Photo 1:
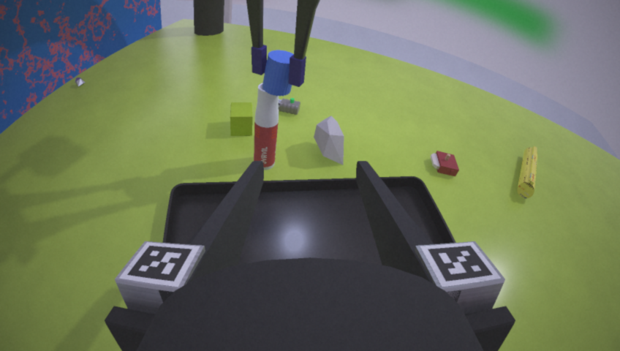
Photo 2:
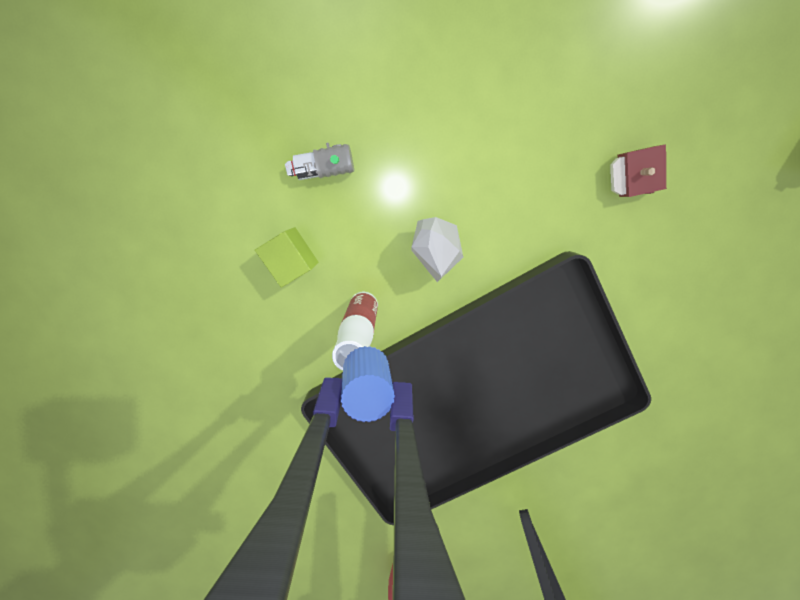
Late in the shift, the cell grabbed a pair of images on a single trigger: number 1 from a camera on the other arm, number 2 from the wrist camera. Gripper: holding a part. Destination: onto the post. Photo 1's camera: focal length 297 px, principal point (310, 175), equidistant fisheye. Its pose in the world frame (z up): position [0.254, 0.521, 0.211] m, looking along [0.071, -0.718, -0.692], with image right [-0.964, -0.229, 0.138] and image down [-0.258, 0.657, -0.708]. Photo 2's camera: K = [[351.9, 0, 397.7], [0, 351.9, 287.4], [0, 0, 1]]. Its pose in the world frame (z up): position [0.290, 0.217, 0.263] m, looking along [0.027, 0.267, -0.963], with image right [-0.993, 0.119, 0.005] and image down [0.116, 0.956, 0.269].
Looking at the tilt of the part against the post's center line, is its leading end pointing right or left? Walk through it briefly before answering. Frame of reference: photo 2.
Leading end at (365, 366)
30 mm back along its center line: (368, 398)
If it were straight, that would be at (360, 398)
The difference has a component of 7.3 px right
At about 2.19 px/mm, that's 7.3 / 2.19 = 3.3 mm
Its rear end leans asin(3.3 / 30) = 6° that way, so its leading end points left
Answer: Left
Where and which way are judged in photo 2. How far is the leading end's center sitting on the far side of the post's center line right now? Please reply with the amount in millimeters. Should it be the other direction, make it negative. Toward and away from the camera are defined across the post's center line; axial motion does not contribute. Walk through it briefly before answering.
Photo 2: leading end at (365, 366), post at (349, 356)
Photo 1: leading end at (276, 88), post at (268, 86)
Let g be the gap along the axis, d the offset away from photo 2's camera, and s the offset to the right in photo 2
s ≈ 10.0 mm
In photo 2 it looks 2.9 mm out along the axis: 0.46 g + 0.88 d - 0.05 s = 2.9
In photo 1 it looks -0.8 mm out along the axis: 0.88 g - 0.37 d - 0.29 s = -0.8
Solving: g = 3.3 mm, d = 2.1 mm
Answer: 2.1
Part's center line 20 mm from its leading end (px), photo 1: (280, 67)
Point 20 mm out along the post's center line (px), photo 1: (270, 66)
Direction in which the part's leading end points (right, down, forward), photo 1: [-0.24, 0.66, 0.71]
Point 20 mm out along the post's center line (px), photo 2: (344, 375)
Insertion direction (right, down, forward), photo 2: [-0.01, -0.27, 0.96]
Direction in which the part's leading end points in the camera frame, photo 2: [-0.12, -0.27, 0.96]
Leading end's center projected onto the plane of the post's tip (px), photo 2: (366, 363)
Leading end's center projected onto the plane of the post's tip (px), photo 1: (276, 91)
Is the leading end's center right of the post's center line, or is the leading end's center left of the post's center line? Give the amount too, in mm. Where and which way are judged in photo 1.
Right, 6.7 mm
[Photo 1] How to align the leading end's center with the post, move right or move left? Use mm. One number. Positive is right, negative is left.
-6.7
